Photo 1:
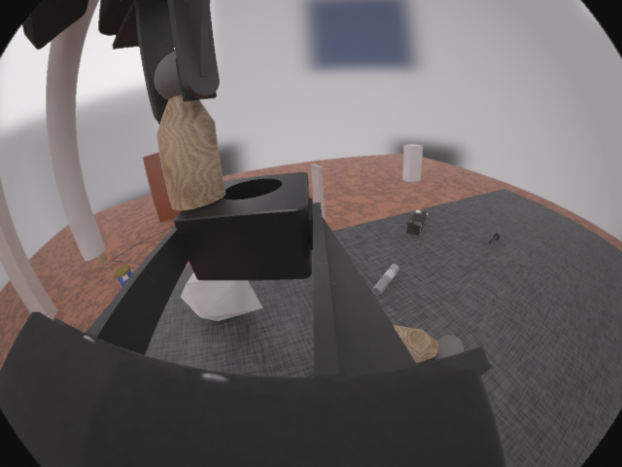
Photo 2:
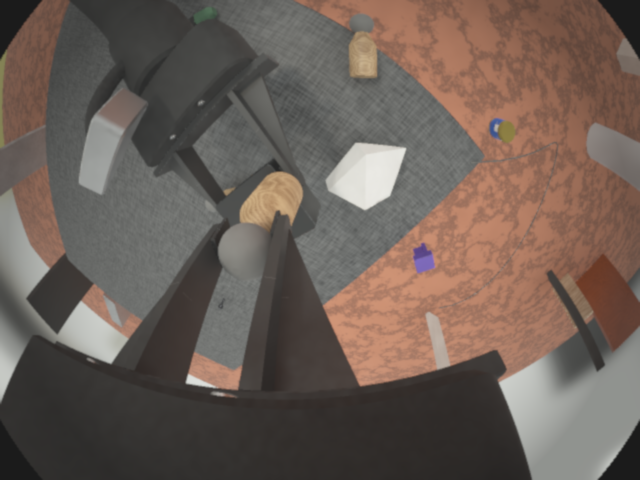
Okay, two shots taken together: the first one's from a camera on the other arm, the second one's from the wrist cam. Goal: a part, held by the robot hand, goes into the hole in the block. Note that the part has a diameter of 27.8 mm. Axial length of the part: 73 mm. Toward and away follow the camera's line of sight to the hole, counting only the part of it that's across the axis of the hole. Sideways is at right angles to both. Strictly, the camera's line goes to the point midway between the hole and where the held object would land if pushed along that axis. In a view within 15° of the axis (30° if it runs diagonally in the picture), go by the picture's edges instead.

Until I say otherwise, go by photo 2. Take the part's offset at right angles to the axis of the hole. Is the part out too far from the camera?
No
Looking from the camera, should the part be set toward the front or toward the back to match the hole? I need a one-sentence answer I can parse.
It should be set toward the back.
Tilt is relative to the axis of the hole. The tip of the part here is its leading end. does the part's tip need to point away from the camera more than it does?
yes
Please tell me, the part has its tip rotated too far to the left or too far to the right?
Too far to the left.
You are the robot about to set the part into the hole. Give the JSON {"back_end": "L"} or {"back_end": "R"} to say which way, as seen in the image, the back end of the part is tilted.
{"back_end": "R"}
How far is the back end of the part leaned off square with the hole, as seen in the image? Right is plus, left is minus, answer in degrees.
2°
